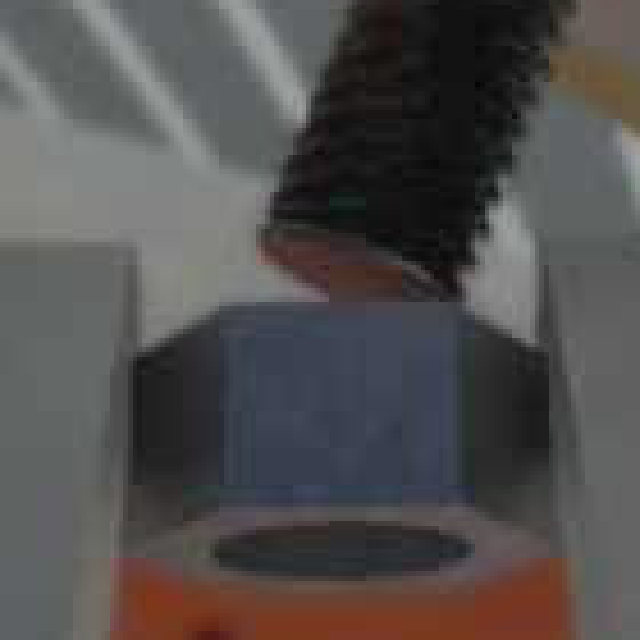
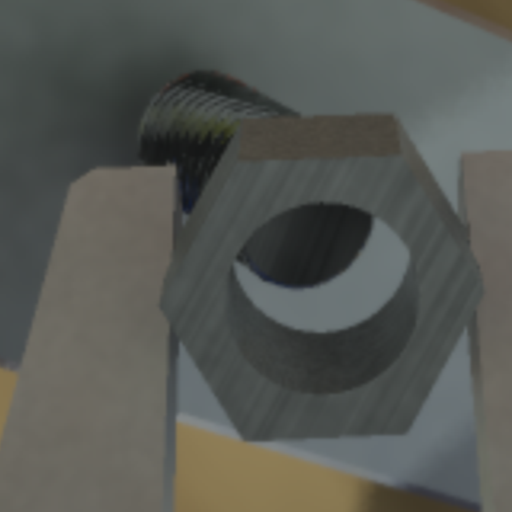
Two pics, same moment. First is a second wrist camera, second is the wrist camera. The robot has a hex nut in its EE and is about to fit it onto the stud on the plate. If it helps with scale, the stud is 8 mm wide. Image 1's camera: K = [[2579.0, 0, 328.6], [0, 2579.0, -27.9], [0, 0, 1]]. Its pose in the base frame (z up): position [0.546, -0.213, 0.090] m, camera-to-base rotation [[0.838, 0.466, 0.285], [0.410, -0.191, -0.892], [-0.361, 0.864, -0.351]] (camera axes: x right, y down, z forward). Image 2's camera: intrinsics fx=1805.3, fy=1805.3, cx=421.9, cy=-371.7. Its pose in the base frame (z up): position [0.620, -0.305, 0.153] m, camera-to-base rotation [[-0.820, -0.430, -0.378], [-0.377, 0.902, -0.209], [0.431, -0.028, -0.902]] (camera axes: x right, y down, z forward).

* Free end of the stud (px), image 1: (354, 281)
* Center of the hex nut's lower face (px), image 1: (338, 354)
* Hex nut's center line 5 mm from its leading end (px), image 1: (340, 498)
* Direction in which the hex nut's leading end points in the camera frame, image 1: [-0.01, -0.91, 0.42]
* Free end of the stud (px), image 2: (309, 213)
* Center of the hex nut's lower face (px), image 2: (321, 243)
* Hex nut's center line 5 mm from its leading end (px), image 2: (322, 283)
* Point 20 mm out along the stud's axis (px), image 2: (493, 342)
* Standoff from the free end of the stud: 2.8 mm
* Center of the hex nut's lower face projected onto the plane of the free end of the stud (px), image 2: (300, 228)
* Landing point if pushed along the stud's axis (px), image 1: (367, 281)

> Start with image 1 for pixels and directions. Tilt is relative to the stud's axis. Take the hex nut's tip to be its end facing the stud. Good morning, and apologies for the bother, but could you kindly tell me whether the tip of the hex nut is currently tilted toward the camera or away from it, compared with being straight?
Away

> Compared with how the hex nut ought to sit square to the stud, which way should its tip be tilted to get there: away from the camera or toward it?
Toward it

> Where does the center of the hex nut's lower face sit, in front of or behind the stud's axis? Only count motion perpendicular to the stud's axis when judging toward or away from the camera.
In front

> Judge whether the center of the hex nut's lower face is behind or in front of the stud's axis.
In front
